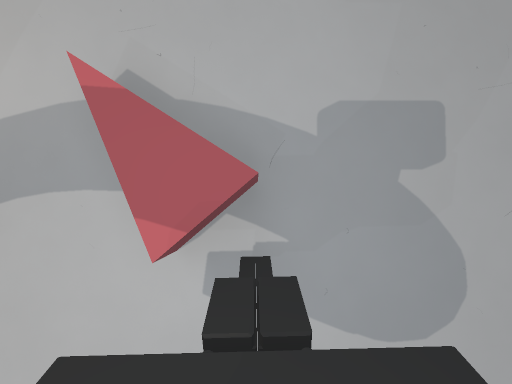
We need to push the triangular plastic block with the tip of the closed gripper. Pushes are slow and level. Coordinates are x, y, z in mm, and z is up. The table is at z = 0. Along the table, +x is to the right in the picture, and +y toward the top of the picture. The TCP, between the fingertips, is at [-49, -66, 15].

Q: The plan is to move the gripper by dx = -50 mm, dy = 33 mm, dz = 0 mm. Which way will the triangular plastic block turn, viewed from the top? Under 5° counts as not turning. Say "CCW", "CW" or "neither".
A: CW

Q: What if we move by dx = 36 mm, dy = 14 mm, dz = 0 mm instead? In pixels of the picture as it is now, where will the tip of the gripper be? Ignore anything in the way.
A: [312, 243]
